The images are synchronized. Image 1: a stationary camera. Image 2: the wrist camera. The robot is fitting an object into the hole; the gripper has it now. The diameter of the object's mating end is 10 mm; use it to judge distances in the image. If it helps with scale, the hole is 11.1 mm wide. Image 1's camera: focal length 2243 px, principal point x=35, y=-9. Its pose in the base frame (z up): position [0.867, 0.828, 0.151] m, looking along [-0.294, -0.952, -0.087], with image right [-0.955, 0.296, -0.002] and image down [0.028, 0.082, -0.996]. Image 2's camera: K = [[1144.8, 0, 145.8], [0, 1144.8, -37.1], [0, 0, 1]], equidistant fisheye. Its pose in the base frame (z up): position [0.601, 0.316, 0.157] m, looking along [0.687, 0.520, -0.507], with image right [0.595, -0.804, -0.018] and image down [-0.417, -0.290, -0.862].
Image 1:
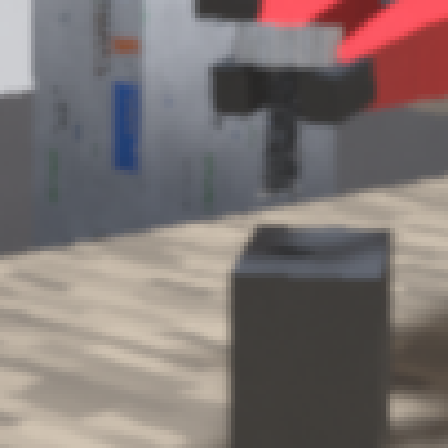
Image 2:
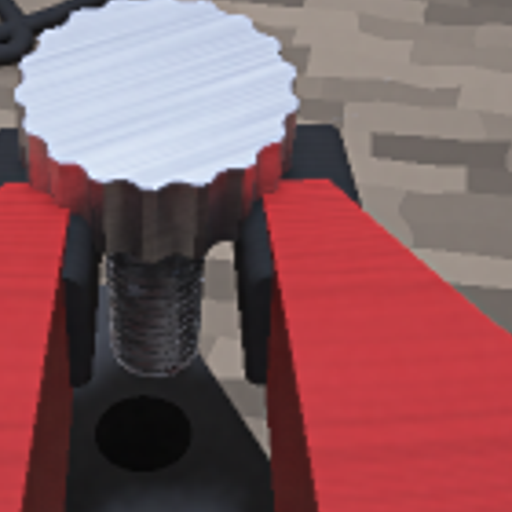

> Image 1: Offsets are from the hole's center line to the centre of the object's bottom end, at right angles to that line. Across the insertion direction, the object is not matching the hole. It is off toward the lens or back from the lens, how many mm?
Toward the lens, 2 mm.

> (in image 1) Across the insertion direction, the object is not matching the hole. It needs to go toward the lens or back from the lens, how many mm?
Back from the lens, 2 mm.

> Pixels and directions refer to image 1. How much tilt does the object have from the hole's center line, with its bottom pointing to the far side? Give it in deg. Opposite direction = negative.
-6

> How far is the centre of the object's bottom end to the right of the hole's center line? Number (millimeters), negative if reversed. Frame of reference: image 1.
-3

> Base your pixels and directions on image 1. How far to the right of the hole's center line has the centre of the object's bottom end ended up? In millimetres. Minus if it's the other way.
-3

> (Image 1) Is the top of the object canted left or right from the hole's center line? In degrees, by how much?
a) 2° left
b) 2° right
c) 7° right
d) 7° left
b

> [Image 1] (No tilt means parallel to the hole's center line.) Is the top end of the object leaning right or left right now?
Right
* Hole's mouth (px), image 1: x=290, y=252
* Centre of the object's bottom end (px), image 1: x=279, y=195
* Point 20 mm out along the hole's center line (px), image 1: x=291, y=164
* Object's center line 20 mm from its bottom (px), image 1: x=284, y=106
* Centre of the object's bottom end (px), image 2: x=154, y=342
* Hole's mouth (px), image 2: x=143, y=433
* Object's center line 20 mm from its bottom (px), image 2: x=155, y=225
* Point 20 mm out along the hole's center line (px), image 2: x=139, y=319
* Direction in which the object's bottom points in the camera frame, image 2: [0.00, 0.80, 0.60]
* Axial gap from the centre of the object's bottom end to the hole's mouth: 13 mm
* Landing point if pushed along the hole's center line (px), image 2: x=155, y=414
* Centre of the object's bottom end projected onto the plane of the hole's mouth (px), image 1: x=279, y=253
